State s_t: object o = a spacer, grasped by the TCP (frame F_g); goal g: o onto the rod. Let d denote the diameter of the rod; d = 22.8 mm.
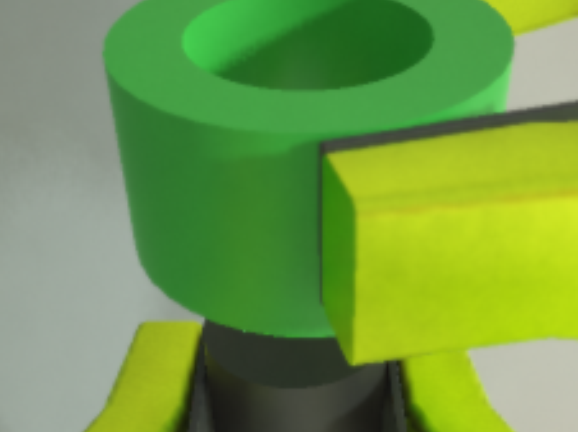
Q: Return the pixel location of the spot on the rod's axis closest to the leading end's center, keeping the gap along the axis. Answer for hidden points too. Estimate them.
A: (292, 227)

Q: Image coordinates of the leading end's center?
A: (310, 226)

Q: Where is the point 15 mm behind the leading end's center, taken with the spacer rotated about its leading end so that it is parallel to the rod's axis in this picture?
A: (308, 101)

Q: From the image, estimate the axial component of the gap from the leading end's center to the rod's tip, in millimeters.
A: 14.3

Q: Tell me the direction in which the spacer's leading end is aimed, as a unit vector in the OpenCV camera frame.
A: [0.02, 0.73, 0.68]

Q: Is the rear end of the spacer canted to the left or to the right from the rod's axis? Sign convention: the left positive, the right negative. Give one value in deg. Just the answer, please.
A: 0

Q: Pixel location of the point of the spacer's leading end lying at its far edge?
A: (307, 140)

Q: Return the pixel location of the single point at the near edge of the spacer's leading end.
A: (314, 339)

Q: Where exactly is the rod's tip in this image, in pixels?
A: (295, 325)

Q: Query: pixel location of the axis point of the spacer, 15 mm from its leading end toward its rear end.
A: (308, 101)

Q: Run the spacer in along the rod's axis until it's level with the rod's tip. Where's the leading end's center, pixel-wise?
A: (311, 324)

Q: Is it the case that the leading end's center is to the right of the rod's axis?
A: Yes

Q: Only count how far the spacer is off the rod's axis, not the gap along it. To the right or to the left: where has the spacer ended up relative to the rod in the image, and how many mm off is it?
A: To the right, 2.1 mm

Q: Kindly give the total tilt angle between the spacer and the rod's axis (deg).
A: 0
